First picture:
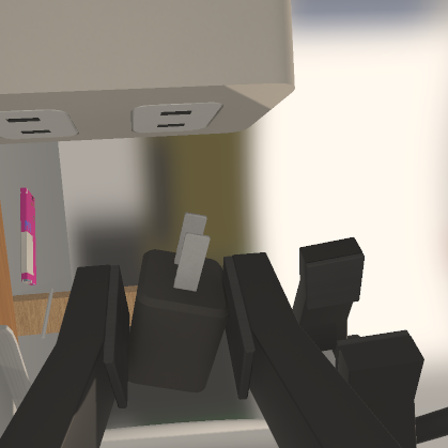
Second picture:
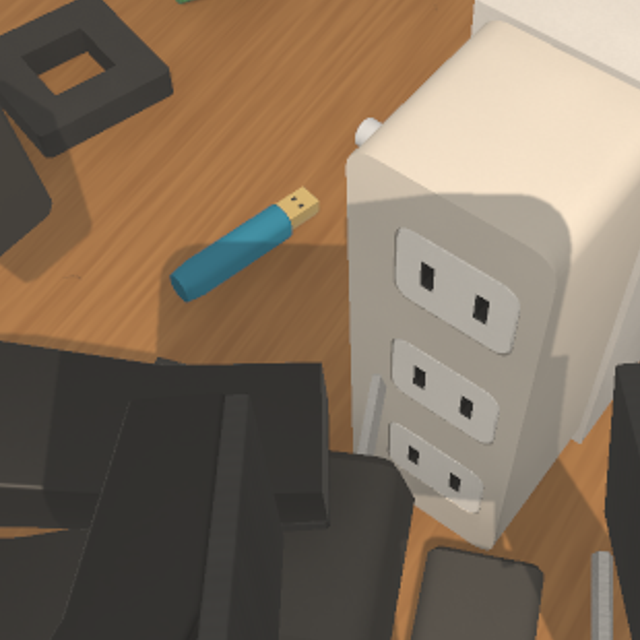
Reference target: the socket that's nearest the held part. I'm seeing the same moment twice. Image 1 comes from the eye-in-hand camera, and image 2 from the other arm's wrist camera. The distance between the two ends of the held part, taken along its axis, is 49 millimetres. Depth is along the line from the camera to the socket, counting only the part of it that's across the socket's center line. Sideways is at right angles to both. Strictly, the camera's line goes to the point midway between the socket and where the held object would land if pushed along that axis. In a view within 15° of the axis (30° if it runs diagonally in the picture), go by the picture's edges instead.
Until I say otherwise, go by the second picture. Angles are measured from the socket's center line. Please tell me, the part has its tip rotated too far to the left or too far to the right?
Too far to the left.

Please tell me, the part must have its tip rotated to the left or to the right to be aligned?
To the right.
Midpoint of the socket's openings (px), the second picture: [453, 293]
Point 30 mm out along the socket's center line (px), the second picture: [359, 401]

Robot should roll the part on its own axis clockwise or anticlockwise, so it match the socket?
clockwise
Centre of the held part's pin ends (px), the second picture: [345, 375]
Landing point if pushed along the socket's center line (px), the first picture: [190, 115]
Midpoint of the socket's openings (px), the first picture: [173, 119]
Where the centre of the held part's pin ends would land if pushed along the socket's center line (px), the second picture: [438, 270]
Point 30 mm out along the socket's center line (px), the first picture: [180, 228]
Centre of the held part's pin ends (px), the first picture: [197, 223]

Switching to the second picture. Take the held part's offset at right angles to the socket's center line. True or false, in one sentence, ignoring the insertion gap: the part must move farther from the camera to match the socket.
True, it must move farther from the camera.

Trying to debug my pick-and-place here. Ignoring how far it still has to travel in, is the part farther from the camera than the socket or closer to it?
Closer

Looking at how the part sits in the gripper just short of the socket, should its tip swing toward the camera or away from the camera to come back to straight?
Its tip should swing 3° away from the camera.

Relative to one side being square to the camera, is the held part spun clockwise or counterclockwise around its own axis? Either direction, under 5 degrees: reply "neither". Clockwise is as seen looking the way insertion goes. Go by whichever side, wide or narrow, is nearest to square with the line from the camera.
Counterclockwise
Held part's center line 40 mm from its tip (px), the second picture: [300, 599]

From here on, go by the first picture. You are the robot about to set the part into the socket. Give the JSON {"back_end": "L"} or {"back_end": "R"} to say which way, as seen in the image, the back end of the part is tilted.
{"back_end": "L"}

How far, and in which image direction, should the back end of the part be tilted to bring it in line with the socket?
15° to the right
